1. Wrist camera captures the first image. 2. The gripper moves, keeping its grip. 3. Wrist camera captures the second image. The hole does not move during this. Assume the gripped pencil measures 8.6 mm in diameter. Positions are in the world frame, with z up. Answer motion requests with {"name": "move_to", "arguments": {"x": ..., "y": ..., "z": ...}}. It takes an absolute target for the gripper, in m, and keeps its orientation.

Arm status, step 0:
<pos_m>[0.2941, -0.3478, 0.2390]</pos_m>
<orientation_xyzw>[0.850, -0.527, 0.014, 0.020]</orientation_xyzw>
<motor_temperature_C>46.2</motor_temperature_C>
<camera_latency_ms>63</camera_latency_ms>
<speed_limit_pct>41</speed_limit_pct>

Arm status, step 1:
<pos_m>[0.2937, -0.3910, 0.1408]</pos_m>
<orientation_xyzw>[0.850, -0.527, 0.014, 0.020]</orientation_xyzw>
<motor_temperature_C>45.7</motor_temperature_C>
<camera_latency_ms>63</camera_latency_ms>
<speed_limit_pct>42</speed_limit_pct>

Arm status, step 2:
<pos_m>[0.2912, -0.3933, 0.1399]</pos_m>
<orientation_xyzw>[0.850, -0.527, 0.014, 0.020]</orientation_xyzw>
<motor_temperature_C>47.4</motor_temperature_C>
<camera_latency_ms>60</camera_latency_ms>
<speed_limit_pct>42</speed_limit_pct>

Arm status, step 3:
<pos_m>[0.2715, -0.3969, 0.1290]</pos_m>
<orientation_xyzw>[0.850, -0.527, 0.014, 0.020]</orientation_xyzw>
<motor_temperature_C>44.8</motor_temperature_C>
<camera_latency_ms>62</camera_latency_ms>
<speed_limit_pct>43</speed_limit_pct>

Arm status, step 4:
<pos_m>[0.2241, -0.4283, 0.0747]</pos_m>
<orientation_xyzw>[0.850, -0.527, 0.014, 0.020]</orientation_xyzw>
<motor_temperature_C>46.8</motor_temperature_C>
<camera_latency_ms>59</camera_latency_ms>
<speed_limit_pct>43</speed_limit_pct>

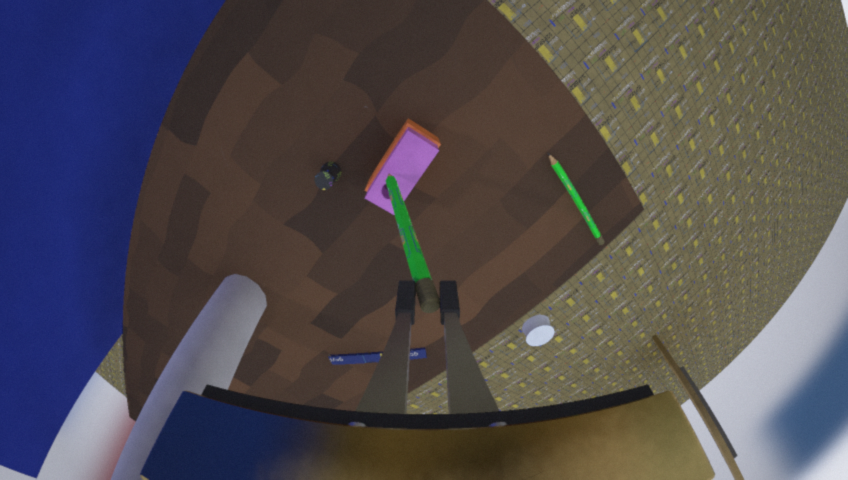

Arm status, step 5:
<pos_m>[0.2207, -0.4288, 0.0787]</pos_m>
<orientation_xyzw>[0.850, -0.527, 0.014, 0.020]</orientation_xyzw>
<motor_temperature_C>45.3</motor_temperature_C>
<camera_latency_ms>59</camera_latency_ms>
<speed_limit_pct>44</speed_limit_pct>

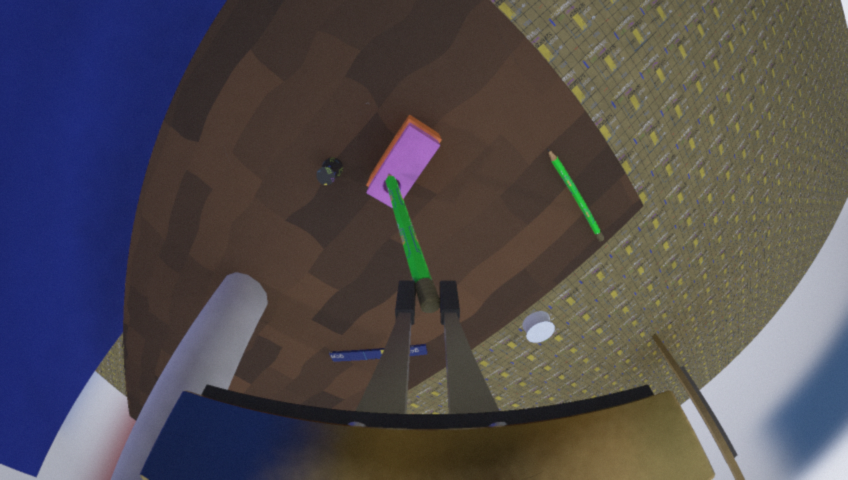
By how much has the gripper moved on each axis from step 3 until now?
[-0.0508, -0.0319, -0.0503]
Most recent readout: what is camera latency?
59 ms
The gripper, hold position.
{"name": "move_to", "arguments": {"x": 0.2207, "y": -0.4288, "z": 0.0787}}
